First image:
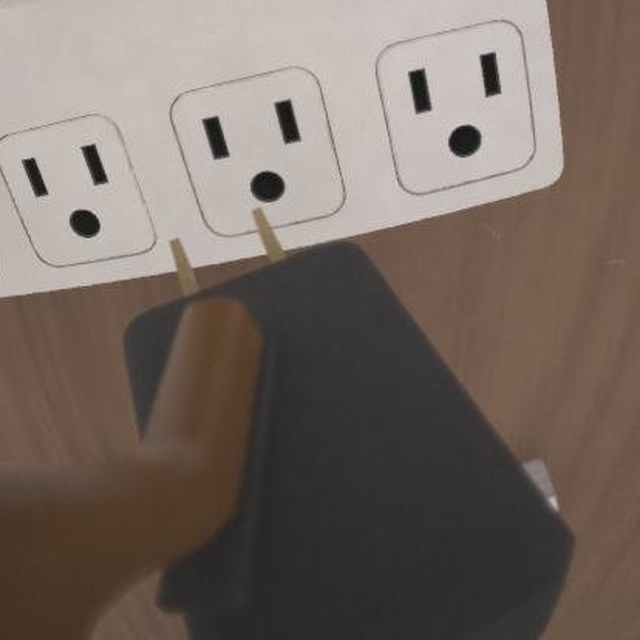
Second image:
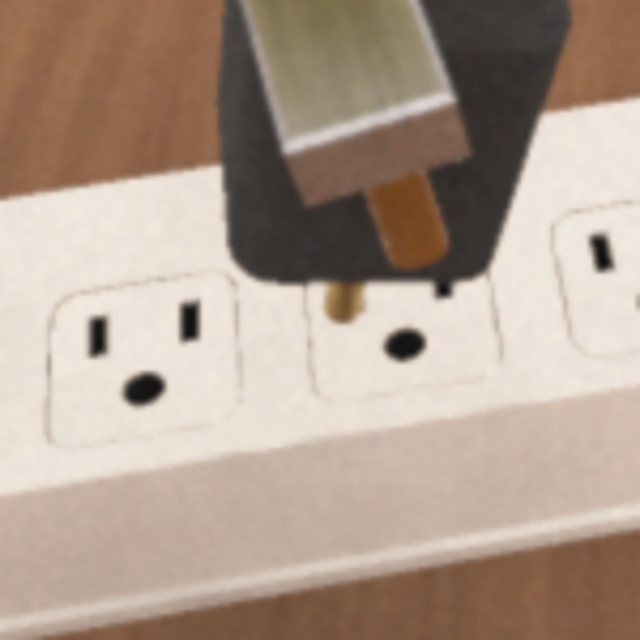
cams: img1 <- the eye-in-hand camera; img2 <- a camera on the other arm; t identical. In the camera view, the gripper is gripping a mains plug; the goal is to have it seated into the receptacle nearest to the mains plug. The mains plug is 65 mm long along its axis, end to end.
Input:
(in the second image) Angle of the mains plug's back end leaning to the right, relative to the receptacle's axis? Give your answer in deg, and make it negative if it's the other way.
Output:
+15
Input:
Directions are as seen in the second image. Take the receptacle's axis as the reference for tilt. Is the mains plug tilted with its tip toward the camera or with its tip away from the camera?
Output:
It's tilted 12° with its tip away from the camera.
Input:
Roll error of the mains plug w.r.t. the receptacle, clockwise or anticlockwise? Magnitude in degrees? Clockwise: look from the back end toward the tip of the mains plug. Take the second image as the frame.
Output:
anticlockwise, 1°
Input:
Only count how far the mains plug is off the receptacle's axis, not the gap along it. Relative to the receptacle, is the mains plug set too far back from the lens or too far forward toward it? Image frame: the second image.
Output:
Too far forward toward the lens, 7.7 mm.
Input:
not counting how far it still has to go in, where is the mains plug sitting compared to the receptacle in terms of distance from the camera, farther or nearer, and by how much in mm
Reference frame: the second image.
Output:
nearer, 7.7 mm
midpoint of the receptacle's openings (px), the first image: (259, 157)
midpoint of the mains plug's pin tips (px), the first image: (230, 263)
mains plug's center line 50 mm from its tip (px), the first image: (359, 554)
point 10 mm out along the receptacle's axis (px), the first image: (256, 181)
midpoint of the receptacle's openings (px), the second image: (401, 313)
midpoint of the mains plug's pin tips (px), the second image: (336, 272)
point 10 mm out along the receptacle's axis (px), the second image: (389, 265)
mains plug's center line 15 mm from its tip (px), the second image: (350, 204)
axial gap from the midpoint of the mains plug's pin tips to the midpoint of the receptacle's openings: 19.2 mm
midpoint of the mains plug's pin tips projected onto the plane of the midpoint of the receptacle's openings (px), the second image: (363, 365)
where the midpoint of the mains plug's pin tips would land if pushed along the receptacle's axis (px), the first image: (239, 206)
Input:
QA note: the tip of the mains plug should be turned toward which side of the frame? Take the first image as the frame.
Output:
Right
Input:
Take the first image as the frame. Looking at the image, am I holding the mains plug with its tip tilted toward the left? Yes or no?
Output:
Yes
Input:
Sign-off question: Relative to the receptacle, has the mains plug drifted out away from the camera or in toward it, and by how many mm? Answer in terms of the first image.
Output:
Out away from the camera, 10.1 mm
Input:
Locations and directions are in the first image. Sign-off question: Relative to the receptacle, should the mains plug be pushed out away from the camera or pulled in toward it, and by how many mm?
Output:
In toward the camera, 10.1 mm
